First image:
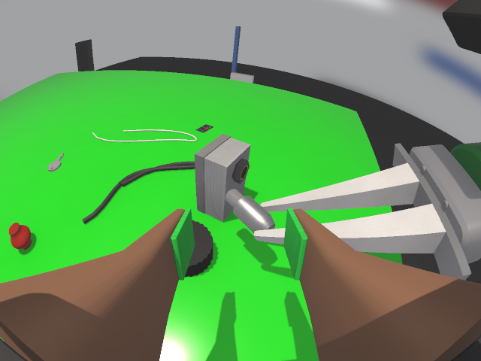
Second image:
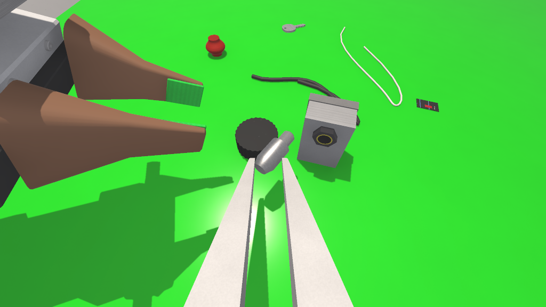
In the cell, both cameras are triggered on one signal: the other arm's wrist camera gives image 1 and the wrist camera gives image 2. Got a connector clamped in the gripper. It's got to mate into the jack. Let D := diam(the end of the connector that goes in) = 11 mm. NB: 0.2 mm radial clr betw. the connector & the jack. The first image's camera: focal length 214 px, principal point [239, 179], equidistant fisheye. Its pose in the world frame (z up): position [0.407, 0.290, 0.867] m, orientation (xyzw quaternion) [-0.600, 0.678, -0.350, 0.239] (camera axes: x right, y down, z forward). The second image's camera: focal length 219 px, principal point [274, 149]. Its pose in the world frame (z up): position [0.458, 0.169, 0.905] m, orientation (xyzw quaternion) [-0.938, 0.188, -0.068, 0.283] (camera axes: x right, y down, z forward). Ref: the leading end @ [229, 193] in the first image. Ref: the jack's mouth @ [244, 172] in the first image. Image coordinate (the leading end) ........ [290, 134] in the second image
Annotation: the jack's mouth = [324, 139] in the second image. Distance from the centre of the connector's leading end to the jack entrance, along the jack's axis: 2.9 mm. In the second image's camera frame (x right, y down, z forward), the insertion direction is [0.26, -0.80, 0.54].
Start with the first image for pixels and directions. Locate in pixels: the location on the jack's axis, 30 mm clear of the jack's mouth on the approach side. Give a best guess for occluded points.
[277, 186]
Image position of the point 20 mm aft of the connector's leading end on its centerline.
[247, 210]
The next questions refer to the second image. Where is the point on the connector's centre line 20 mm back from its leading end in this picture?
[276, 150]
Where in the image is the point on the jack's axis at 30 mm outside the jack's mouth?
[319, 169]
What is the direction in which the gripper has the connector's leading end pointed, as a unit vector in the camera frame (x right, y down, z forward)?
[0.59, -0.67, 0.45]
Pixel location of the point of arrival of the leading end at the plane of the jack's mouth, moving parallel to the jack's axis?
[290, 132]
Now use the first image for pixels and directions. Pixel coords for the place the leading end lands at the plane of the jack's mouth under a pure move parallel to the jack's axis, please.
[226, 192]
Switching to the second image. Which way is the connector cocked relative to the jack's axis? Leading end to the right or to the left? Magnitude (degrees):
21 degrees right
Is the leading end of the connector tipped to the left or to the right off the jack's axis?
Right
